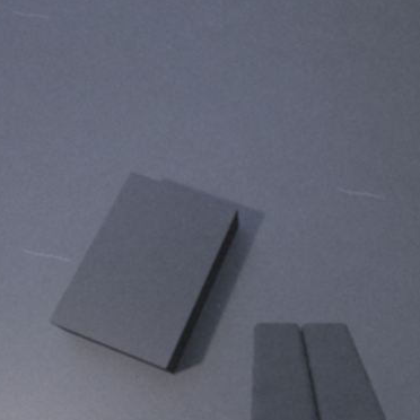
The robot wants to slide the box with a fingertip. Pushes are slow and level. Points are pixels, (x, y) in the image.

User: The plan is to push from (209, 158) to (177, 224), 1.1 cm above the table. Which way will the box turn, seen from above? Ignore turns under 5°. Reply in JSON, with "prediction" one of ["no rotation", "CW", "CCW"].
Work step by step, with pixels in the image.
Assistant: In the image, it goes mostly down.
The center of mass is at (151, 269).
The push's line passes through the center of mass.
Pushing down, through the center of mass, slides it with almost no turn.
Answer: {"prediction": "no rotation"}
